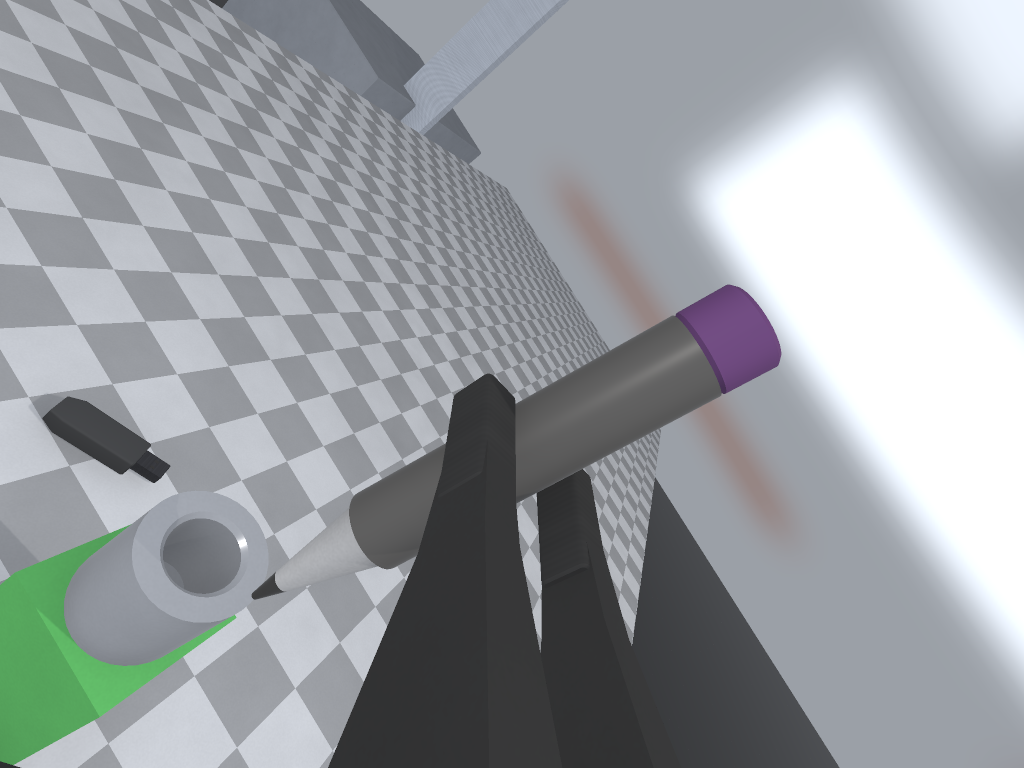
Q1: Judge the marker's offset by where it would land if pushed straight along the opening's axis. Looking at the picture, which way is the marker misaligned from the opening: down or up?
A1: Down

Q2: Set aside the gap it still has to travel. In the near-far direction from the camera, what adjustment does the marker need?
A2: Move it farther from the camera.

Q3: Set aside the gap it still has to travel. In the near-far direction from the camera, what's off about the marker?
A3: It's too near the camera.

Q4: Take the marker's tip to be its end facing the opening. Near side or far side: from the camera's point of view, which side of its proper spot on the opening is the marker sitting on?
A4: Near side

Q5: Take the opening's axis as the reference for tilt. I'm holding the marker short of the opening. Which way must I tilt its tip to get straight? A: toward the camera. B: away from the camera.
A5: B

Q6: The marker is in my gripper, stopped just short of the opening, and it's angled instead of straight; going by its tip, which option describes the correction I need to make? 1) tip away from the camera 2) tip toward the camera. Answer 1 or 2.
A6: 1
